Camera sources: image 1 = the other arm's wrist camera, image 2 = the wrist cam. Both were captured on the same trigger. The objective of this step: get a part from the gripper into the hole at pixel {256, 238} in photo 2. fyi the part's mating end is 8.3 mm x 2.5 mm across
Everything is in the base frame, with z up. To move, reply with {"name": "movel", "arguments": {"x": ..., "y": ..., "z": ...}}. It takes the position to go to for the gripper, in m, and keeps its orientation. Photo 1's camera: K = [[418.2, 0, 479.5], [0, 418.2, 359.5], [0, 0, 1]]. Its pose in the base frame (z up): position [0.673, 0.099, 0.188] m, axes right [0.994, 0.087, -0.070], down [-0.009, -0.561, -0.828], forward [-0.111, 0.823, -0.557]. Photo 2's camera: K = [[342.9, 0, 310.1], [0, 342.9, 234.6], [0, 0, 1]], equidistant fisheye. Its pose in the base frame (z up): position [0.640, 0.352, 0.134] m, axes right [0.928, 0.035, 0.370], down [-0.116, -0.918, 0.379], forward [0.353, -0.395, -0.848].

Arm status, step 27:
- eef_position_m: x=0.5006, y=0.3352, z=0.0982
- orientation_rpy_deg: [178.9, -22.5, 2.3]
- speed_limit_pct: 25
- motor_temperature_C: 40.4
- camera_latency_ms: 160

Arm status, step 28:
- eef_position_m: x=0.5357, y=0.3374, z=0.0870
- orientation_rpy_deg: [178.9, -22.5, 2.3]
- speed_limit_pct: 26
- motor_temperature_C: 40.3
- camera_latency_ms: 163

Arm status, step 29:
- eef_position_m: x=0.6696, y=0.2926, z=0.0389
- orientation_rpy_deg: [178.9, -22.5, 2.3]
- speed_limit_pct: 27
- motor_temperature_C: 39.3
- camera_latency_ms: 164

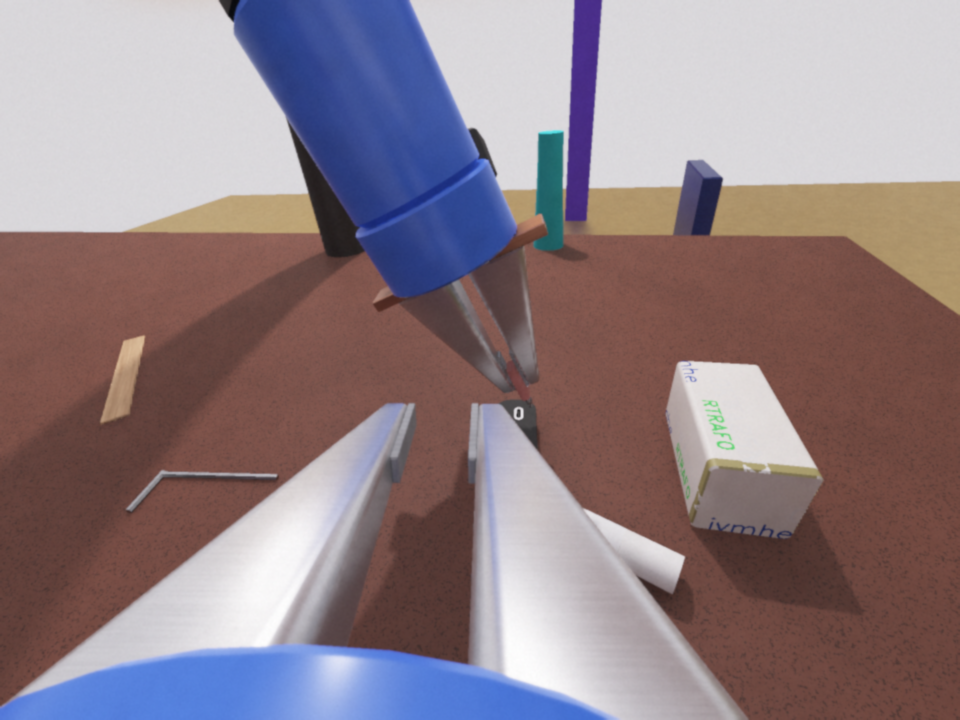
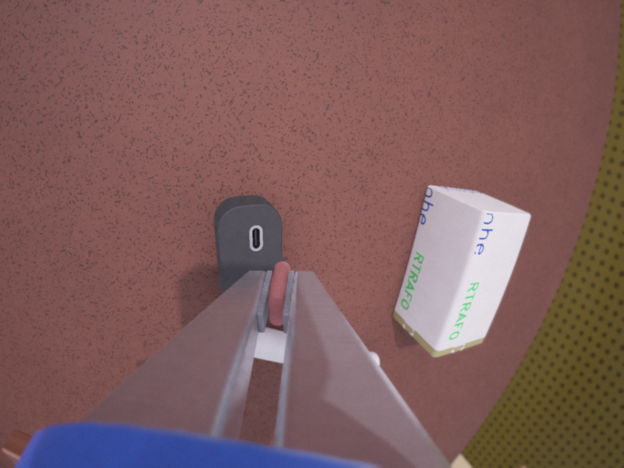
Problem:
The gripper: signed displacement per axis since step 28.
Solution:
x=0.1339, y=-0.0448, z=-0.0481
